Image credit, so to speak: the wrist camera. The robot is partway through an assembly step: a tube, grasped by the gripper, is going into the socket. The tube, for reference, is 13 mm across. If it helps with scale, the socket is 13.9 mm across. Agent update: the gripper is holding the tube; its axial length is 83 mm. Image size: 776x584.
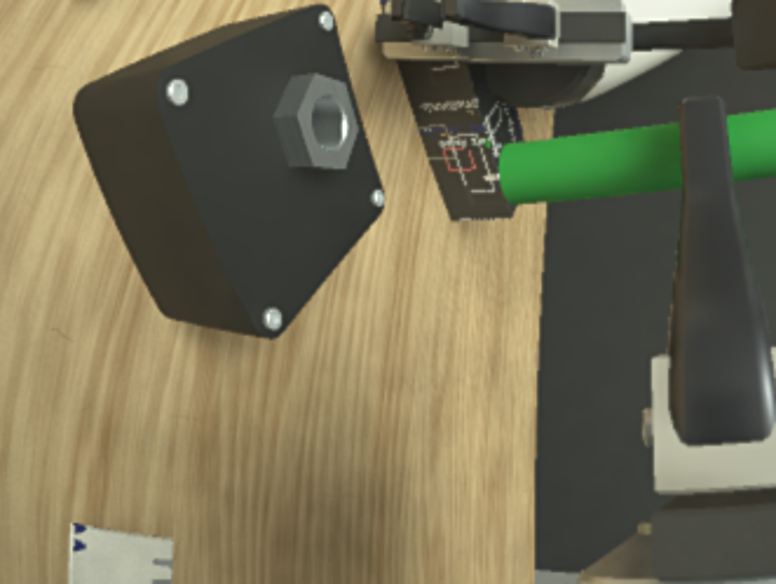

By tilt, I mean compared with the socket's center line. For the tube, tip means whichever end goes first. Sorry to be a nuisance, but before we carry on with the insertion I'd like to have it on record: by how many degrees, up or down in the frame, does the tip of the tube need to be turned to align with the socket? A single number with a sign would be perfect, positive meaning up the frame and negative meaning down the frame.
+2°
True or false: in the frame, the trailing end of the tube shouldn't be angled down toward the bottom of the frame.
False
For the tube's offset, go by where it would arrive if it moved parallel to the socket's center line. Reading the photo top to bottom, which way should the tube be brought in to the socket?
Toward the top
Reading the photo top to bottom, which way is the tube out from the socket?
Toward the bottom
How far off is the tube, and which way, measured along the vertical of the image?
15 mm toward the bottom
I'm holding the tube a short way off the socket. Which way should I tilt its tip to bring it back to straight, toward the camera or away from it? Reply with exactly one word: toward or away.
toward
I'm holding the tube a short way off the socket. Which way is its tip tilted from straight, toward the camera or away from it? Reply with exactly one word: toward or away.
away
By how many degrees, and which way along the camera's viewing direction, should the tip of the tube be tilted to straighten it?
3° toward the camera
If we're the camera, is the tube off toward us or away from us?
toward us
